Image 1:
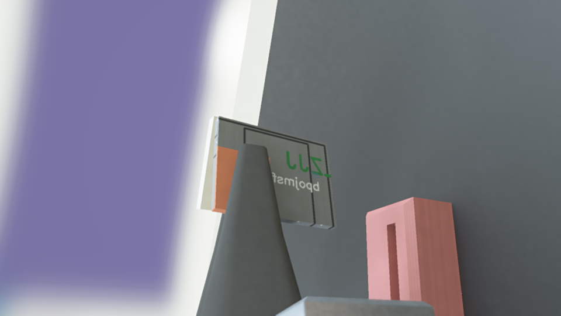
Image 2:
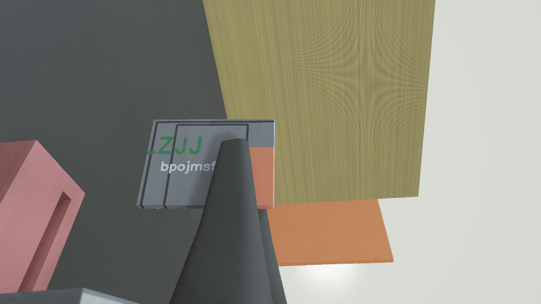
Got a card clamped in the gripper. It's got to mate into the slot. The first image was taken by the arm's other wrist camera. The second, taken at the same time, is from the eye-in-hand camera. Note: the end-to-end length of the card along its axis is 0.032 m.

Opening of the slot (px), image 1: (393, 273)
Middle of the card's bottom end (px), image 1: (330, 184)
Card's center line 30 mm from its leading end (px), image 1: (222, 162)
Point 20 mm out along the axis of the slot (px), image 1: (325, 267)
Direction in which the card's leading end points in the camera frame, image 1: [0.88, 0.20, 0.43]
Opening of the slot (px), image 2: (45, 243)
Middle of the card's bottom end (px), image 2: (146, 161)
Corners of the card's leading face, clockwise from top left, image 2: (153, 119), (155, 124), (138, 208), (135, 205)
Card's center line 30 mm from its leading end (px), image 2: (266, 161)
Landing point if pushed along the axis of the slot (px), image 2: (78, 166)
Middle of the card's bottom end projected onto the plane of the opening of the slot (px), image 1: (388, 194)
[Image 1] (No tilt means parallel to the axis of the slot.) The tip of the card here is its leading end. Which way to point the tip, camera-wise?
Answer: Toward the camera.
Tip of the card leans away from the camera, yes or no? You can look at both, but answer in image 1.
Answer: Yes
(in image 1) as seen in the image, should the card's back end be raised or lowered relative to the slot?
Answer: it should be lowered.
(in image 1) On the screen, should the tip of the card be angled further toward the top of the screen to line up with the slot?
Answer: Yes
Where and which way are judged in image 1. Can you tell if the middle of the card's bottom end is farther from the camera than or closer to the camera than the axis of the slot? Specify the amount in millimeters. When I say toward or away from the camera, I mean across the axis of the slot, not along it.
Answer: Farther, 5.0 mm
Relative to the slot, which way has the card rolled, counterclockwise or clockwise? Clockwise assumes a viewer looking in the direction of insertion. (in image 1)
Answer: Counterclockwise
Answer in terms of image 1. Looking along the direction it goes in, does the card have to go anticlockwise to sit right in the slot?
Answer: No
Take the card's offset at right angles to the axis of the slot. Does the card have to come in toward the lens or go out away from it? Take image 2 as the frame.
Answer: in
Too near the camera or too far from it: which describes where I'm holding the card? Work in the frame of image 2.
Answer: Too far from it.
